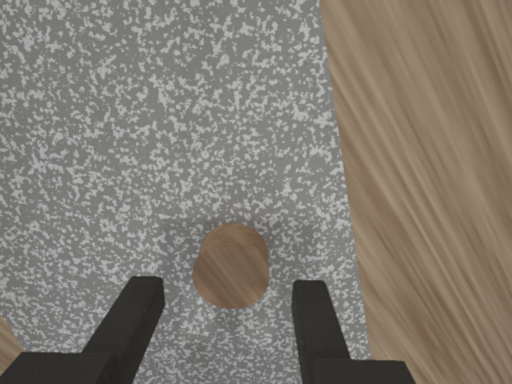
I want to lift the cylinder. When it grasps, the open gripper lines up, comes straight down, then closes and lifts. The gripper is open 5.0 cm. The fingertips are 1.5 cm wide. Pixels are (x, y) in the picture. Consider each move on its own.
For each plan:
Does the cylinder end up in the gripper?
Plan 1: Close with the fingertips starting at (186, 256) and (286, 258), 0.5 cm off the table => Yes.
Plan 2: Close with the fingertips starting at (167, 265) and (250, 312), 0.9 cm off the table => No.
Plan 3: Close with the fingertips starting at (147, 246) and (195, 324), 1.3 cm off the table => No.
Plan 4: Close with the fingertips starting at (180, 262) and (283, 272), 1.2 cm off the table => Yes.
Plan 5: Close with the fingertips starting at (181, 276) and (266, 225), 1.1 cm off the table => Yes.
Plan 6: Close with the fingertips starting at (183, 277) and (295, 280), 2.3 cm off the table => No.
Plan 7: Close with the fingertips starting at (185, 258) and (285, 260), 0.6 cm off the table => Yes.
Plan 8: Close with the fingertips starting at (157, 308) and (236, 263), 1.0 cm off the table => No.
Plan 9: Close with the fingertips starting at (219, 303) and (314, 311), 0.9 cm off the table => No.
